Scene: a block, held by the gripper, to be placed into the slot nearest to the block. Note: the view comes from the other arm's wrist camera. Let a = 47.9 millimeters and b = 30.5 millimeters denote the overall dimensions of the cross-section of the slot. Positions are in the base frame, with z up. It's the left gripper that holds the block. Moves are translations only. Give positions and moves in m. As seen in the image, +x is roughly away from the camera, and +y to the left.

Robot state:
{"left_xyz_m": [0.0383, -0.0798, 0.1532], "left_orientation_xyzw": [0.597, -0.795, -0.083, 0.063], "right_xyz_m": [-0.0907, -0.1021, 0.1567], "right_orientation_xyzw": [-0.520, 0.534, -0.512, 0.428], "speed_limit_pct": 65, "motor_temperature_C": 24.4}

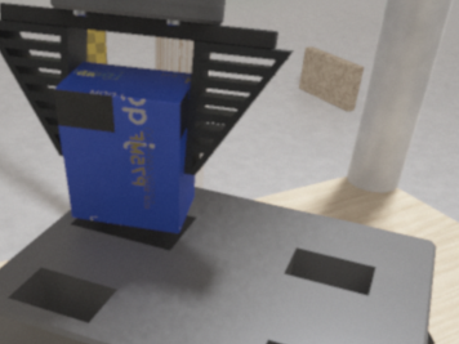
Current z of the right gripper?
0.1567

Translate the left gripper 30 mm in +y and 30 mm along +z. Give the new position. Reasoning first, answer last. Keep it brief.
Now at [0.0383, -0.0798, 0.1532]
Move by [0.0000, 0.0300, 0.0300]
x: 0.0383 + 0.0000 = 0.0383
y: -0.0798 + 0.0300 = -0.0498
z: 0.1532 + 0.0300 = 0.1832
=> [0.0383, -0.0498, 0.1832]
